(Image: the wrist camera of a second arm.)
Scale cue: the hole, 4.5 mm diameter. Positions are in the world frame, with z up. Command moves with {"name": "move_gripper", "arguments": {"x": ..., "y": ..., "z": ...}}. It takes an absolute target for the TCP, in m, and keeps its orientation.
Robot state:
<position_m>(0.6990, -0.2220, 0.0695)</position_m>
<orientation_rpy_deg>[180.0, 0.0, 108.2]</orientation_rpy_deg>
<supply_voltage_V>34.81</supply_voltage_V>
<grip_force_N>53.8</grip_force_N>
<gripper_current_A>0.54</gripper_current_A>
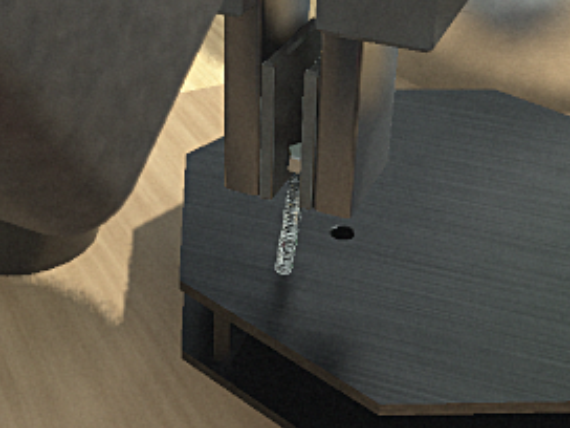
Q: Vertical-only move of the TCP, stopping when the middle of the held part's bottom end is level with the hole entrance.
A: {"name": "move_gripper", "arguments": {"x": 0.6990, "y": -0.2220, "z": 0.0683}}

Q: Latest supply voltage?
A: 34.81 V
